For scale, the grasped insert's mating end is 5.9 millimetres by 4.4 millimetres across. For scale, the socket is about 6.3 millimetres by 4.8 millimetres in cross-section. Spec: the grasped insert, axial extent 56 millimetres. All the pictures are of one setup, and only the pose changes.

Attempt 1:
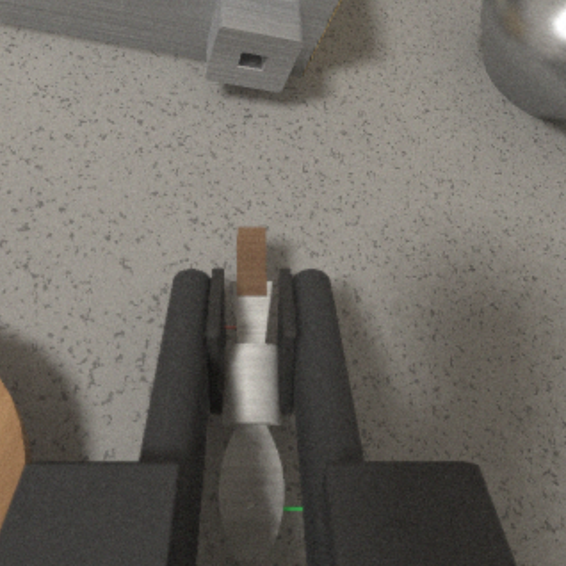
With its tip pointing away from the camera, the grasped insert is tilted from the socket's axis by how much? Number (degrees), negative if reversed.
-4

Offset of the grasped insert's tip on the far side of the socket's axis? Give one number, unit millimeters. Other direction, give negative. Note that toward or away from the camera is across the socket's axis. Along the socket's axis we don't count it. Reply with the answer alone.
5

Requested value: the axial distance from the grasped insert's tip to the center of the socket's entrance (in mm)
44

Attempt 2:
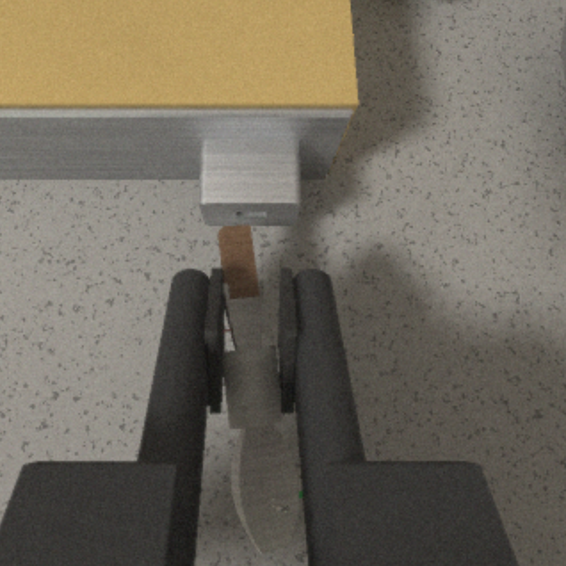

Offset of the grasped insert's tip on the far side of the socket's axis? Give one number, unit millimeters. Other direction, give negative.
-5

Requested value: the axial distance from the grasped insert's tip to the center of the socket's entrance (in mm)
4

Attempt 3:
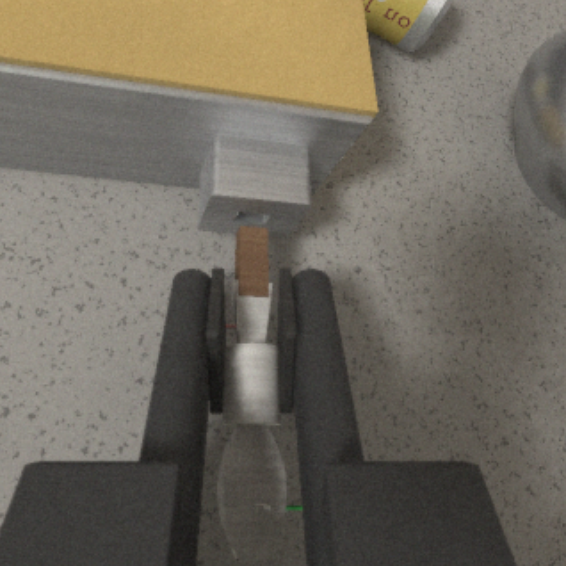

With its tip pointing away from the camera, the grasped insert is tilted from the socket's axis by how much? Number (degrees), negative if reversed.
0

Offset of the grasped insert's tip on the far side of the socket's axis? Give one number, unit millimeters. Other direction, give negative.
0

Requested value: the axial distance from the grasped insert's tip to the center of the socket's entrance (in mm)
3

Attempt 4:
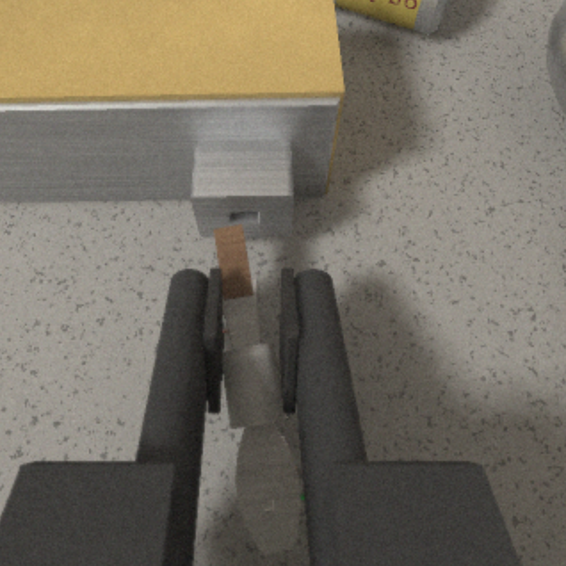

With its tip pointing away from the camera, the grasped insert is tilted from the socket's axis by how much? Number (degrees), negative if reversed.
-10

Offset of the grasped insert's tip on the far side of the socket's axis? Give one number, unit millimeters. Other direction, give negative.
-2

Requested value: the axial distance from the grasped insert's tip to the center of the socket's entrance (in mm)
4

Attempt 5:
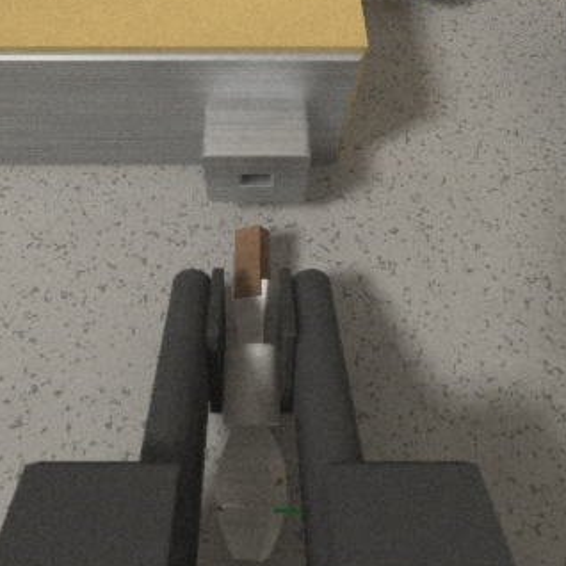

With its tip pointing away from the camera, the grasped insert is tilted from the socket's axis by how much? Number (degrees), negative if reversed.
-3

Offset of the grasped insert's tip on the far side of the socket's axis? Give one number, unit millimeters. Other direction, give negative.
8

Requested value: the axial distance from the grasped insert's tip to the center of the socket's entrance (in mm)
7

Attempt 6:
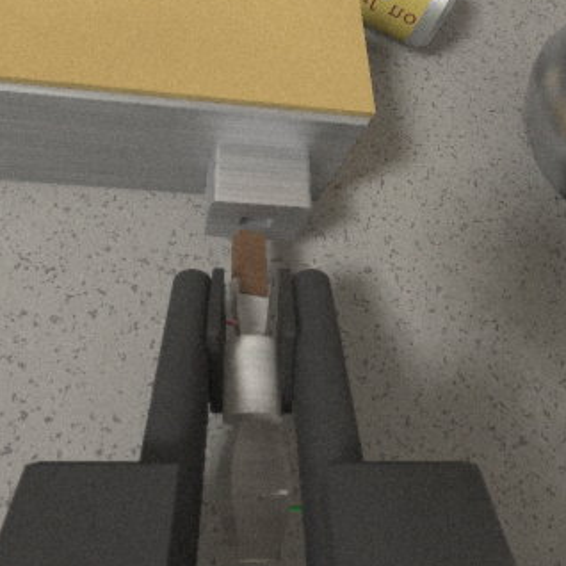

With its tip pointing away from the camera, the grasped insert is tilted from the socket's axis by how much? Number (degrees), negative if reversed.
10

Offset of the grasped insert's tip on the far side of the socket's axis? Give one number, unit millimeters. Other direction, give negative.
1

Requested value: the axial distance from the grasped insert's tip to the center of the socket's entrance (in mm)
3

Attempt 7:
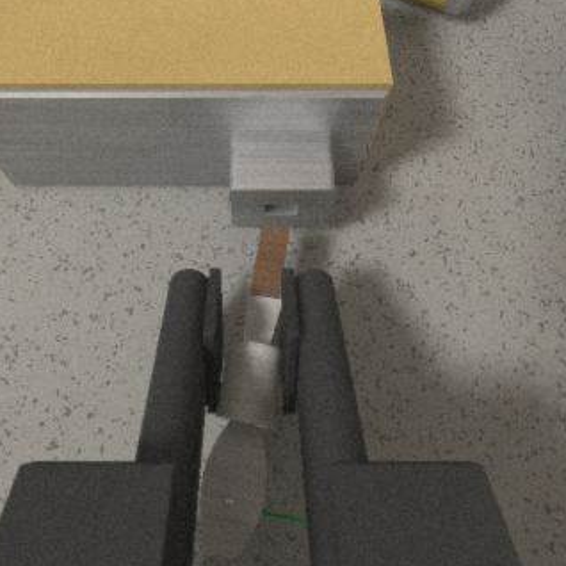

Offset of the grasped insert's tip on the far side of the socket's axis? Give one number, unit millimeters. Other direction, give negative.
3

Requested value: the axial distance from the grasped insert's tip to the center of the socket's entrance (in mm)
4
